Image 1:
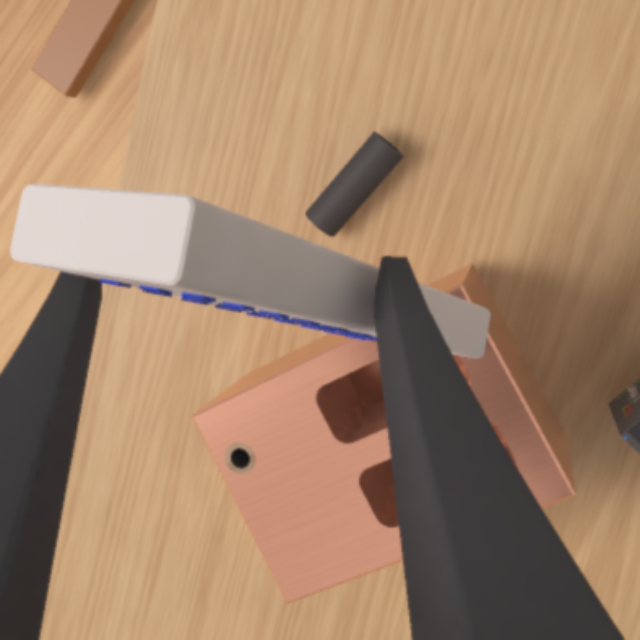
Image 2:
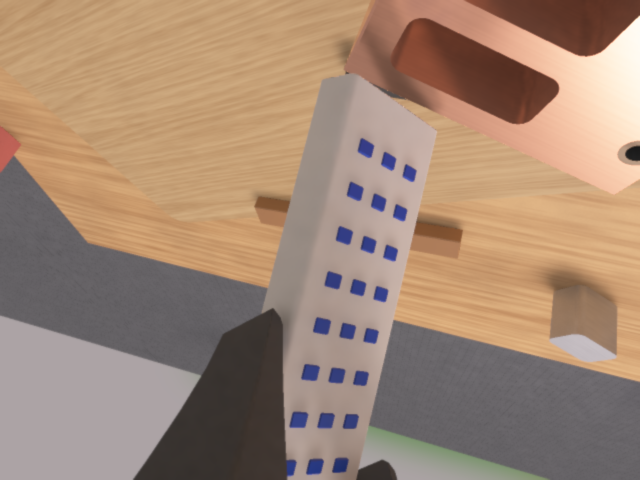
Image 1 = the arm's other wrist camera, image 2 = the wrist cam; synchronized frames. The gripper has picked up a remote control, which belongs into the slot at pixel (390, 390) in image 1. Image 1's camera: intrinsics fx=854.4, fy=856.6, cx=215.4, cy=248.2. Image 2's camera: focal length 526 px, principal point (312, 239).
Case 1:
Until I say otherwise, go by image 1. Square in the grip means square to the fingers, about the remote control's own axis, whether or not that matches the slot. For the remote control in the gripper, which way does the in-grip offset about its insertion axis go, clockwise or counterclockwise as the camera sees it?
clockwise
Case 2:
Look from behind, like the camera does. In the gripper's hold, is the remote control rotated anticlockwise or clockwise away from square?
It's rotated clockwise by 10 degrees.
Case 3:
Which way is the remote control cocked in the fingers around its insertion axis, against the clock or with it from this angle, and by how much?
With the clock, 10°
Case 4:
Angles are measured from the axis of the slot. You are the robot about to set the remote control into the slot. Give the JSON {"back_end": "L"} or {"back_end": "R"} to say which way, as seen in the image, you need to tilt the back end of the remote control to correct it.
{"back_end": "R"}
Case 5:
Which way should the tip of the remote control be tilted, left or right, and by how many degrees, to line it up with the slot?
Left, 18 degrees
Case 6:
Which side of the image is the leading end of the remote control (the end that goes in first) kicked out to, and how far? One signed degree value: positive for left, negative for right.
-18°
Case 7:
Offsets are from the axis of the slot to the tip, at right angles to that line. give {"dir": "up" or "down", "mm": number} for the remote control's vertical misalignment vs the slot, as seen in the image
{"dir": "up", "mm": 22.4}
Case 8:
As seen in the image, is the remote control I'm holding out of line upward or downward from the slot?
upward
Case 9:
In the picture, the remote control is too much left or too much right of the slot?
Too much right
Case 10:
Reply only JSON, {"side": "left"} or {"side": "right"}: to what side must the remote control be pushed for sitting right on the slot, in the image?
{"side": "left"}
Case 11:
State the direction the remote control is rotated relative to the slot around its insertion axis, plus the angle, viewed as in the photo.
clockwise, 34°
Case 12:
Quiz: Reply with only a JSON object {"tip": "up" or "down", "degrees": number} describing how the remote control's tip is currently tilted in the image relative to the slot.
{"tip": "down", "degrees": 15}
